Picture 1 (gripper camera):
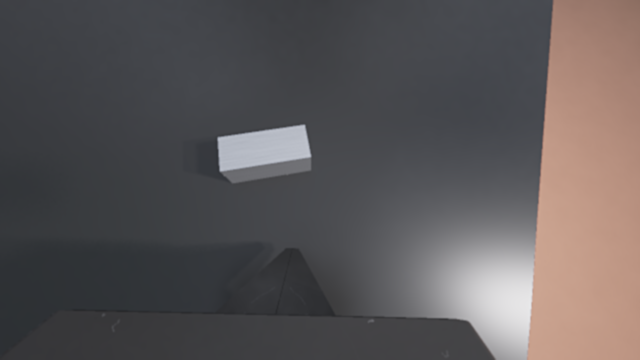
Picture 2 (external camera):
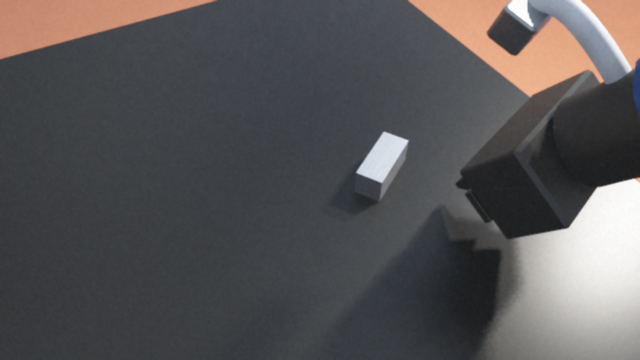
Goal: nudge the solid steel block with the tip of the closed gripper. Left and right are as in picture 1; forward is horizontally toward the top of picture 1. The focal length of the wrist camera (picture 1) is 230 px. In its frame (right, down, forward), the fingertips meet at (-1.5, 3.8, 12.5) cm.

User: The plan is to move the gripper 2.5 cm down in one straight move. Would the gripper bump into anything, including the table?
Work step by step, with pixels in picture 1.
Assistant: Path of the gripper's tip: (292, 250) to (295, 251)
Height above the table: 1.6 cm to -1.0 cm
After 1.5 cm, a finger hits the table at (298, 253).
Answer: Yes.
